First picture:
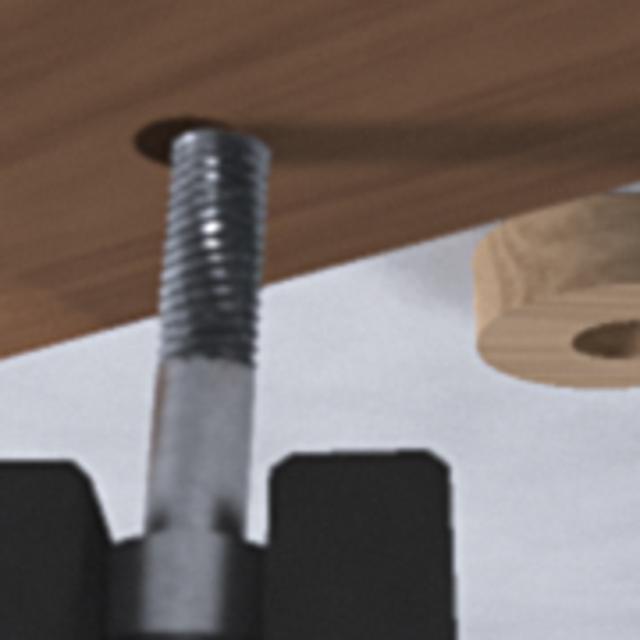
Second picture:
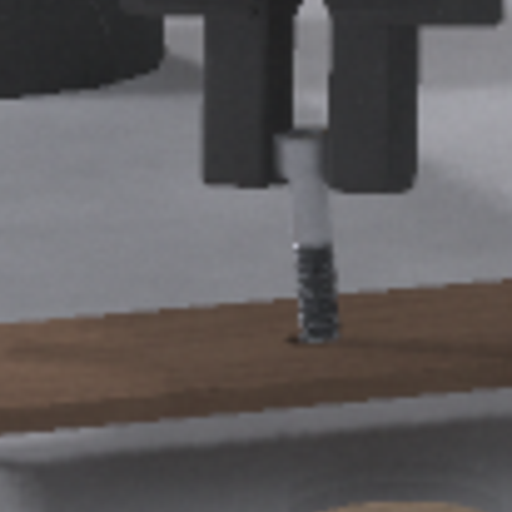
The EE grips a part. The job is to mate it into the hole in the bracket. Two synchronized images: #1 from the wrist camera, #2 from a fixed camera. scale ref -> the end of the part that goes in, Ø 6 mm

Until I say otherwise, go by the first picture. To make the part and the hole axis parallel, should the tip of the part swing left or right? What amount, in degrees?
2° left
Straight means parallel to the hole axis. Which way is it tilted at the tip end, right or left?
right
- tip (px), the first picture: [221, 148]
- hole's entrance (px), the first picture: [192, 143]
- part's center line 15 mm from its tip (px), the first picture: [205, 383]
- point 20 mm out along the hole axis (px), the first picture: [180, 463]
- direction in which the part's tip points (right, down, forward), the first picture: [0.02, -0.88, 0.47]
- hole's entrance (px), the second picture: [310, 339]
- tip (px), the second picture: [321, 339]
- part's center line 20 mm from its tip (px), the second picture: [310, 203]
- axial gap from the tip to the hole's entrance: 0.3 mm
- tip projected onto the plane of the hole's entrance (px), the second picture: [321, 340]
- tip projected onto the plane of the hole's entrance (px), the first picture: [221, 144]
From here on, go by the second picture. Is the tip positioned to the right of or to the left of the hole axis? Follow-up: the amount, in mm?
1.6 mm right
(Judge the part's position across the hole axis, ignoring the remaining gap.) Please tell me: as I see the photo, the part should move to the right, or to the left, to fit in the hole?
To the left
